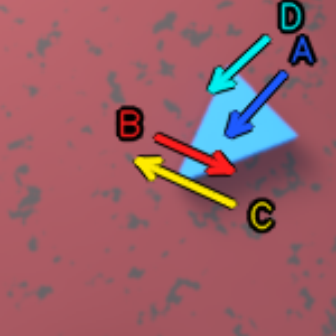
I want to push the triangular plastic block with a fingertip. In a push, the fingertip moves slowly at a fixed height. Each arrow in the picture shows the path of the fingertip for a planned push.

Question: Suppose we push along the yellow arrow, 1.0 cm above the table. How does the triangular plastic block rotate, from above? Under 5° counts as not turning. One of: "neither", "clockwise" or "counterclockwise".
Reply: clockwise
